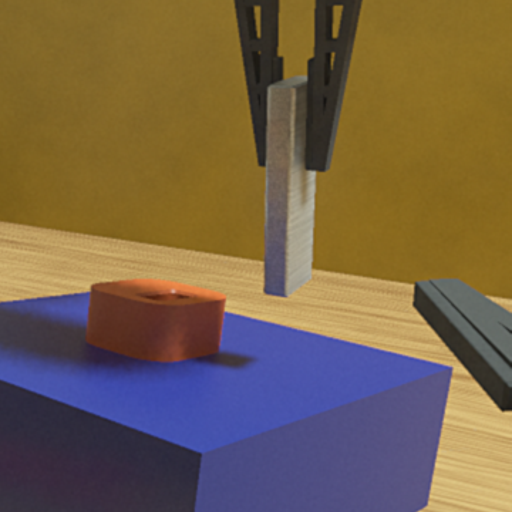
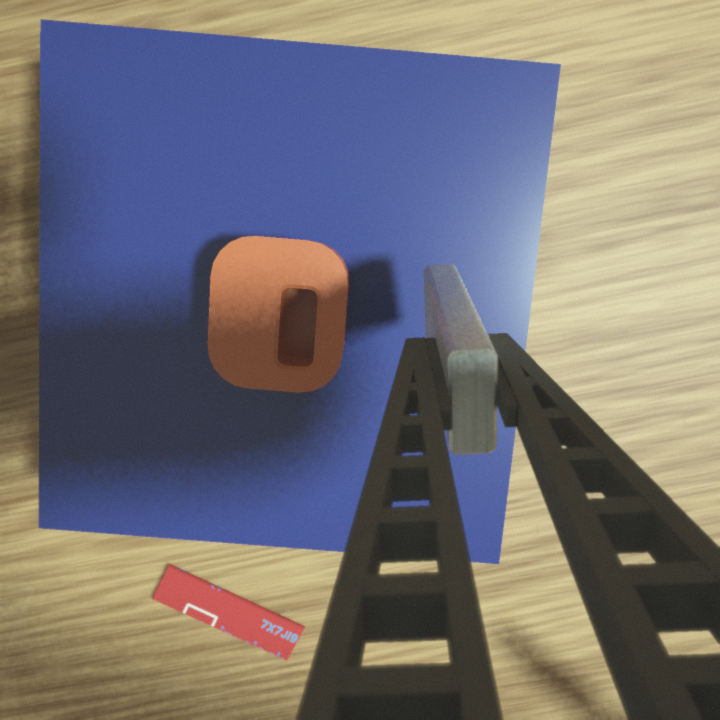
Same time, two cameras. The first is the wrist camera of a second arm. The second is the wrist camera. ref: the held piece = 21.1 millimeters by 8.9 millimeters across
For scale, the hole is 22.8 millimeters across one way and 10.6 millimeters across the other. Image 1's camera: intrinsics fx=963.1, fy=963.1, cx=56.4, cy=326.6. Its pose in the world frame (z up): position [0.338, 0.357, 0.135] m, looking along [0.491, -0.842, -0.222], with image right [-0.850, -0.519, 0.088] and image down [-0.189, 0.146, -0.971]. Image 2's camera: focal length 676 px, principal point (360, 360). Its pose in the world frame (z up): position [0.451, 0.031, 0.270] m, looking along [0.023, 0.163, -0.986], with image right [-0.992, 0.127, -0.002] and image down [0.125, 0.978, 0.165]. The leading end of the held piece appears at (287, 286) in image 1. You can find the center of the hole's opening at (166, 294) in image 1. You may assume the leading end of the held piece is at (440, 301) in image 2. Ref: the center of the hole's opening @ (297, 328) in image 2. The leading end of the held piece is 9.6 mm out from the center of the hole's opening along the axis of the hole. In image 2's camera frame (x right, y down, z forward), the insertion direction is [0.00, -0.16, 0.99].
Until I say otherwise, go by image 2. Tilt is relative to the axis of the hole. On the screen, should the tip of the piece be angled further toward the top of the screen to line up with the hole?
No
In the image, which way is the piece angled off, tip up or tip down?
Tip up
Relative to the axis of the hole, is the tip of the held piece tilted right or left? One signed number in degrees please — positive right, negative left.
1.1
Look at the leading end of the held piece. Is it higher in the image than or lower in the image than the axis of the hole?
Higher
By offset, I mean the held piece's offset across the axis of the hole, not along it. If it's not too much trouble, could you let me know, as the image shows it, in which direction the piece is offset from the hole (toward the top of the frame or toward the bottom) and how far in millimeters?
Toward the top of the frame, 8 mm
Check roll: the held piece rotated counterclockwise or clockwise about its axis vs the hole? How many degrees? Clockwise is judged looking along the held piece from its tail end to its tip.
8.2° counterclockwise
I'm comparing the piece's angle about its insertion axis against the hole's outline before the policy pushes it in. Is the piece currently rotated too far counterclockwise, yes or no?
Yes.
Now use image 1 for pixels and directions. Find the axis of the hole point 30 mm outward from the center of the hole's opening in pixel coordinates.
(176, 209)
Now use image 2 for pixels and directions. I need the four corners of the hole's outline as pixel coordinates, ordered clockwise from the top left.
(281, 287), (318, 290), (312, 368), (276, 365)
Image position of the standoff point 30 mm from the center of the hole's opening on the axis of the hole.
(285, 342)
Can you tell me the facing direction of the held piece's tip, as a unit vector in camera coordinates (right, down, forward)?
[0.02, -0.37, 0.93]
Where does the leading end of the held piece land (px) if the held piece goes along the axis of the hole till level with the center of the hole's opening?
(436, 298)
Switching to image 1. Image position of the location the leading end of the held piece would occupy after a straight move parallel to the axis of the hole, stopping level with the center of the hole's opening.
(283, 315)
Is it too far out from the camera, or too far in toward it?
Too far in toward the camera, 11 mm.
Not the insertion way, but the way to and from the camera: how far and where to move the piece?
11 mm farther from the camera
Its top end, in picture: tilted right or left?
left
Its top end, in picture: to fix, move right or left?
right
